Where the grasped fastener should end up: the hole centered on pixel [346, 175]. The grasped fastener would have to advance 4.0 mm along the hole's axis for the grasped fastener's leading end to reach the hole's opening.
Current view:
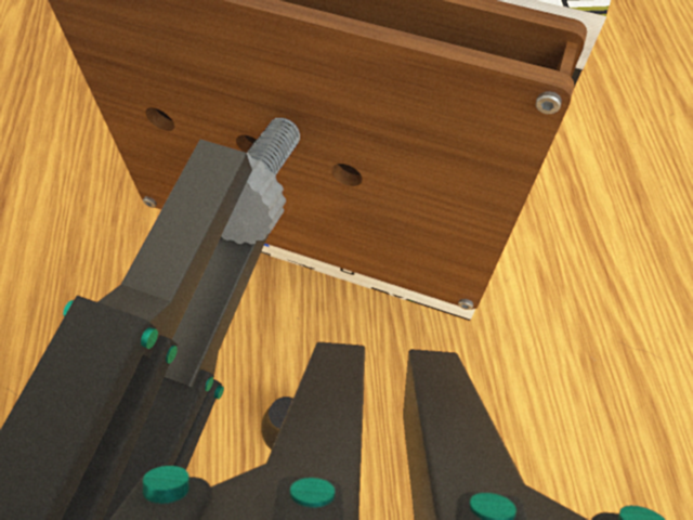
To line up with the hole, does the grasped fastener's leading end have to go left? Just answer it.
No
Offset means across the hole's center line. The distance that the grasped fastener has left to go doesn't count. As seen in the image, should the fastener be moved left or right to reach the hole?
Right
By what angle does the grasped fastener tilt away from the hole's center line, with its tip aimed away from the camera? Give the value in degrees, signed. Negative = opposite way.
12
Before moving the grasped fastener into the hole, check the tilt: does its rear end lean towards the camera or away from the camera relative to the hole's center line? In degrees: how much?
12° towards
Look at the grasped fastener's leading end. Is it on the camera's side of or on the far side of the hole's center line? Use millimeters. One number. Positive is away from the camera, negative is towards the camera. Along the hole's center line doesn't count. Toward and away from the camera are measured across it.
-11.4
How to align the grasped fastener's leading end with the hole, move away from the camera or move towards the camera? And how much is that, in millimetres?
11.4 mm away
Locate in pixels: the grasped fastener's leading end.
x=285, y=132
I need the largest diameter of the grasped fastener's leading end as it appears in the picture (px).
34
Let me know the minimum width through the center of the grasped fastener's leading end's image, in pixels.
25
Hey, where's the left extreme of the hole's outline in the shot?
x=331, y=167
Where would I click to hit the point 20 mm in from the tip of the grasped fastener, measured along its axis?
x=260, y=165
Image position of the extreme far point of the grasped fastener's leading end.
x=279, y=143
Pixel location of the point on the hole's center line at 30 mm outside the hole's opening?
x=317, y=239
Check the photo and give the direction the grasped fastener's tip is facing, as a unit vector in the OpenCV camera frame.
[0.33, -0.68, 0.66]
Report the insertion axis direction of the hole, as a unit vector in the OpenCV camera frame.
[0.34, -0.81, 0.47]
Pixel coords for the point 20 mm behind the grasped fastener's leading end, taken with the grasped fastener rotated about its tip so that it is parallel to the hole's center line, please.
x=261, y=175
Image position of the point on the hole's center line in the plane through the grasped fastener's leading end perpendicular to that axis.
x=342, y=183
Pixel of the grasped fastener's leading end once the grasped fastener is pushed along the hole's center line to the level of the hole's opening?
x=289, y=123
